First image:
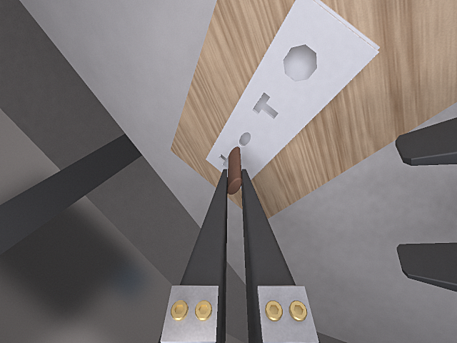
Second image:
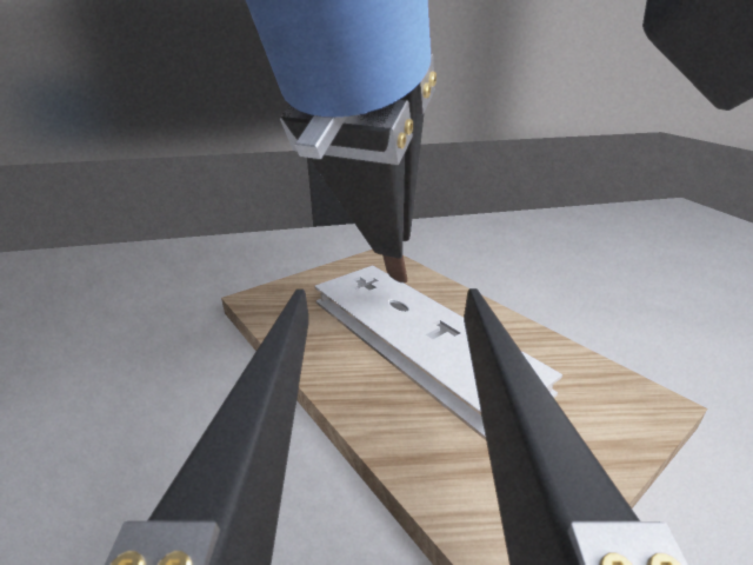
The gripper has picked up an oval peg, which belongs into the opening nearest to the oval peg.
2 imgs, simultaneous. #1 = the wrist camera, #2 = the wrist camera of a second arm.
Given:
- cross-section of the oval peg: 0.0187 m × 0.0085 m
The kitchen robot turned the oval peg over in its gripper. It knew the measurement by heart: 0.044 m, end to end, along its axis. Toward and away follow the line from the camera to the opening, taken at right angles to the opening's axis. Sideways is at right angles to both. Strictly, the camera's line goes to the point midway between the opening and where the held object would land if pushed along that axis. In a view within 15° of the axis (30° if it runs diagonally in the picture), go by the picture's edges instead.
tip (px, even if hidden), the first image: (234, 154)
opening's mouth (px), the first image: (244, 139)
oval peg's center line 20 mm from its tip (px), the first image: (234, 167)
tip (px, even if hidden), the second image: (397, 275)
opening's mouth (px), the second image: (398, 305)
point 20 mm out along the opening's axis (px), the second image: (399, 280)
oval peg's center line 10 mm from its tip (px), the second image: (395, 267)
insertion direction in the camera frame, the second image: [0.01, 0.87, 0.49]
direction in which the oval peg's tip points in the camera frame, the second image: [0.17, 0.53, 0.83]
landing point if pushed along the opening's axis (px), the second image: (396, 306)
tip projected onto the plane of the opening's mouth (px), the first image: (245, 140)

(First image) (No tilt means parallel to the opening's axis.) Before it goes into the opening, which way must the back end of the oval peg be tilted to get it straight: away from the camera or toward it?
The back end must be tilted 19° away from the camera.

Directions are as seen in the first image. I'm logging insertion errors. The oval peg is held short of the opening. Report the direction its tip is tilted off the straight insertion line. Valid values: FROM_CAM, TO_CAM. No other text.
FROM_CAM

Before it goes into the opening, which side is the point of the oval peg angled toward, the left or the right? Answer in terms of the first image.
It's angled toward the left.

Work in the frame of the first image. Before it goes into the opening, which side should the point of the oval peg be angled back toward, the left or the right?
It should be angled back toward the right.

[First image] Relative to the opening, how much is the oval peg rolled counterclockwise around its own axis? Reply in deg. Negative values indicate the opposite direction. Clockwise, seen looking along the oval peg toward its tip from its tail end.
5

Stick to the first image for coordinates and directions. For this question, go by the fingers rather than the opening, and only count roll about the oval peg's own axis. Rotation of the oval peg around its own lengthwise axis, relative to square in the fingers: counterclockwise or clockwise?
clockwise

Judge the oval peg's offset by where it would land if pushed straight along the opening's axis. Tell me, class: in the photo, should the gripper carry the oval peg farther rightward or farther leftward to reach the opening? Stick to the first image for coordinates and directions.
It should carry it farther leftward.

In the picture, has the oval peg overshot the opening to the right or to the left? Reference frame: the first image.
It has overshot to the right.
